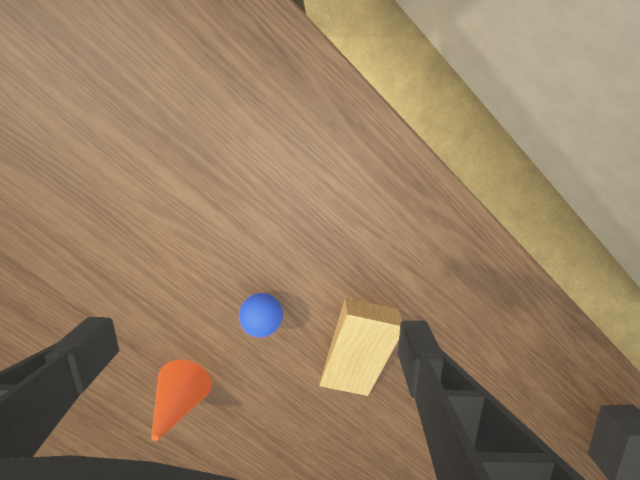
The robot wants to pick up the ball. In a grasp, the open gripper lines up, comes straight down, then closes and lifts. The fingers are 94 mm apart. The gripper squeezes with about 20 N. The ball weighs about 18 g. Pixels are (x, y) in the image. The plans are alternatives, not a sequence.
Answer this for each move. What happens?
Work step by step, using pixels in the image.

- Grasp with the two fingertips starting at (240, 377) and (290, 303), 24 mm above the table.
Way in: clear.
The fingers overlap it by 11 mm from their tips.
They only catch its edge, so the first finger pushes it aside.
Answer: A finger catches its edge, and pushes it aside.

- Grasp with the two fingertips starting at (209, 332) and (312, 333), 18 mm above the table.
Way in: clear.
The fingers overlap it by 13 mm from their tips.
They meet a corner or a slope.
That's too steep for friction to hold.
Answer: It slips out as the fingers close.
